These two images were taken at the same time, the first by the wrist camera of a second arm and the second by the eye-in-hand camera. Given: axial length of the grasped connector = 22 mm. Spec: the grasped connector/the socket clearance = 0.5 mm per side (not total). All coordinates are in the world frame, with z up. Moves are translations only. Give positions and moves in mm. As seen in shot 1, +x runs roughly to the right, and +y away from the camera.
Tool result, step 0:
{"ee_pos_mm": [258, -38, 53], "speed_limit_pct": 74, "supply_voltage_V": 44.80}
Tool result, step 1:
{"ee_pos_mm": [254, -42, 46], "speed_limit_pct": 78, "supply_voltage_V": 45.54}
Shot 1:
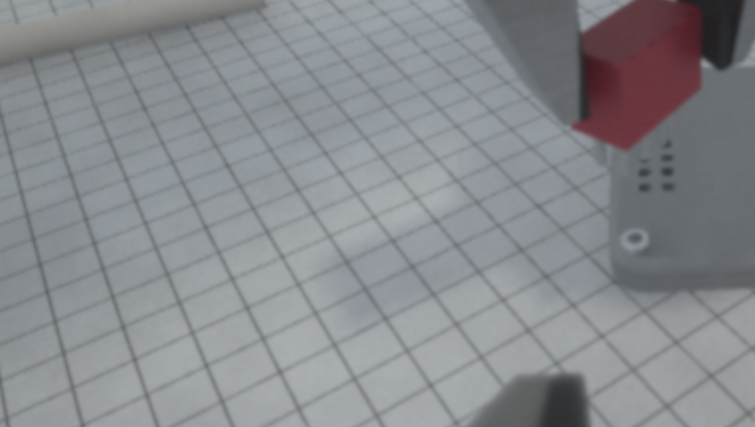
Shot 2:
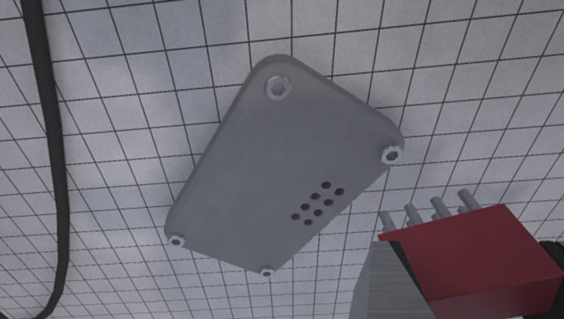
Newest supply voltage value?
45.54 V
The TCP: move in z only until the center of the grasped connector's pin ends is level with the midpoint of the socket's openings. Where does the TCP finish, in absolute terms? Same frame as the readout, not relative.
[254, -42, 22]
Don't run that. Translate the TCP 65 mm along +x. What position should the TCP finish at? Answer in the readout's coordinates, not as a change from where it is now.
[319, -42, 46]
